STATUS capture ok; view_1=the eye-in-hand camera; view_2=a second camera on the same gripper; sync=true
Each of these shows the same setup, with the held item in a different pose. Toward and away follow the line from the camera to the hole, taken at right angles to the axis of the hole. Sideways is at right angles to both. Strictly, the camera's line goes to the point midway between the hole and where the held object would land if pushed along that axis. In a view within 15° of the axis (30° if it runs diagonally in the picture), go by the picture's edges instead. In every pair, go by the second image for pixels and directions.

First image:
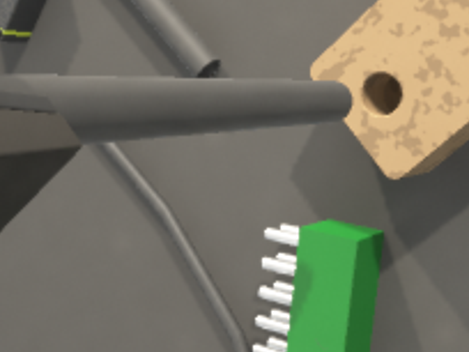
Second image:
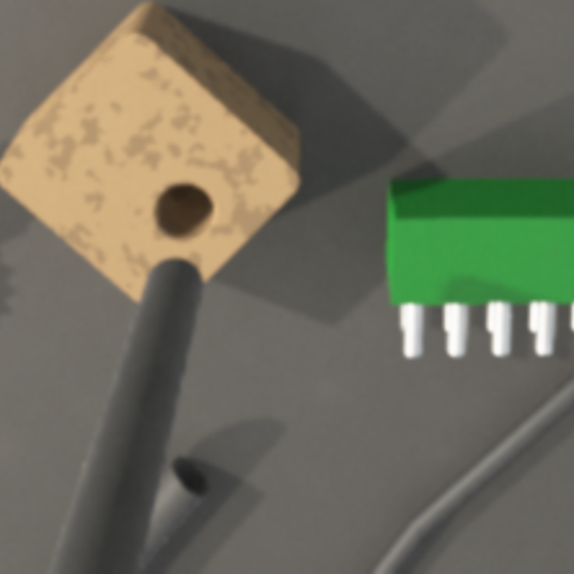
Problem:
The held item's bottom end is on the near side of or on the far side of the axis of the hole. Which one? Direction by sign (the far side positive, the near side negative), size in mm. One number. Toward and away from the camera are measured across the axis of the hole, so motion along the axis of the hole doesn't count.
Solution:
-1.1
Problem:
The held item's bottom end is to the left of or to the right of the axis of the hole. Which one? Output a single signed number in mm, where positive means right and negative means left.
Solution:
1.1

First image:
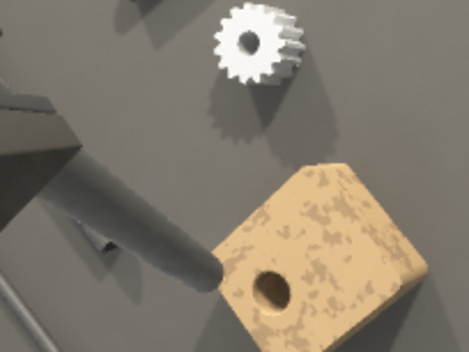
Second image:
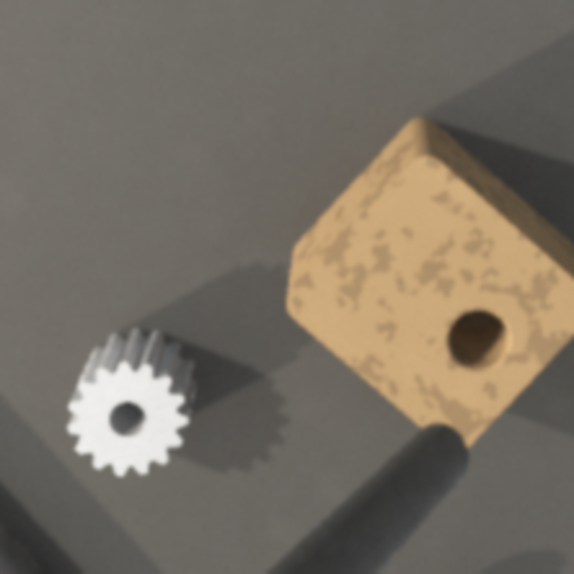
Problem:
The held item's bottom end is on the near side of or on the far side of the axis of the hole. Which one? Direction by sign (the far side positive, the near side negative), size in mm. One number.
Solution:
3.0
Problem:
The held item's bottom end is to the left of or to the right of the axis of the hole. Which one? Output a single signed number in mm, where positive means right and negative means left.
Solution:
-8.1

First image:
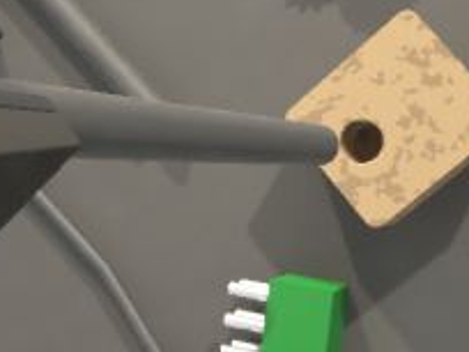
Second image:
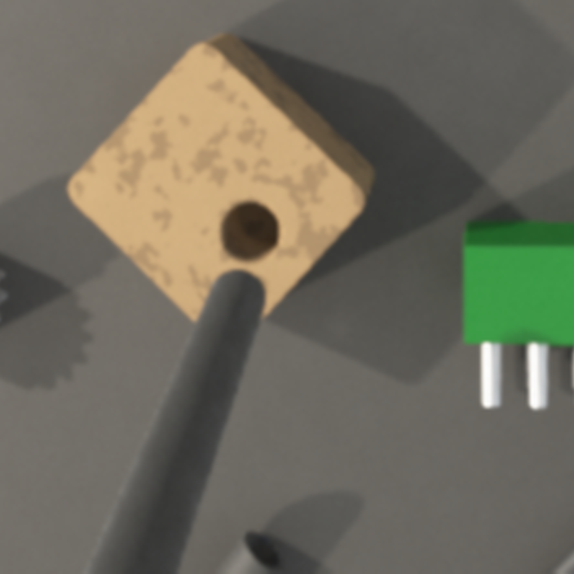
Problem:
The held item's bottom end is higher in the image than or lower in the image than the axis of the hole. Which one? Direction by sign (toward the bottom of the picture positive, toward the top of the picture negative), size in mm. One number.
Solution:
3.6
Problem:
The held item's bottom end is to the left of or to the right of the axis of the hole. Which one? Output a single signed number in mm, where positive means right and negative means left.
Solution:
2.6

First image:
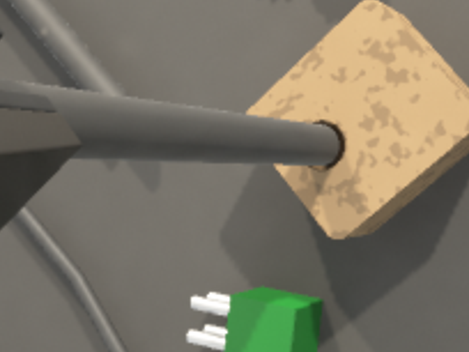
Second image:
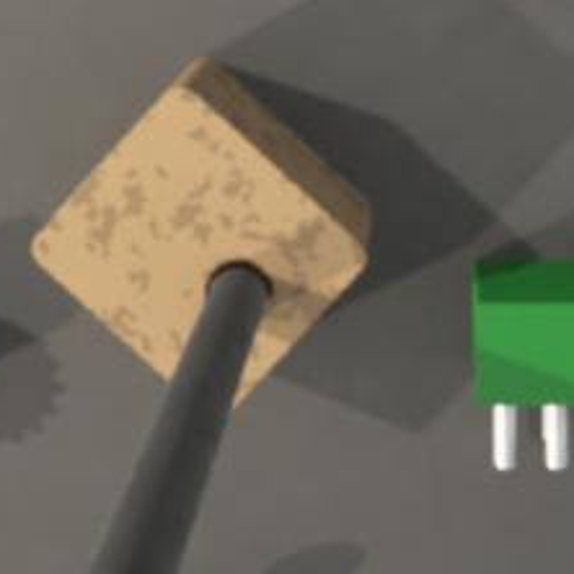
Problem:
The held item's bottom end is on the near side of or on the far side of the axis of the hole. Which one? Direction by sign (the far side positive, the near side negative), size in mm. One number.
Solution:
0.0
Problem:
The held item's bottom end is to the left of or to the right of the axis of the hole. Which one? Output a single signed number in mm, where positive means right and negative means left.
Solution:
0.0
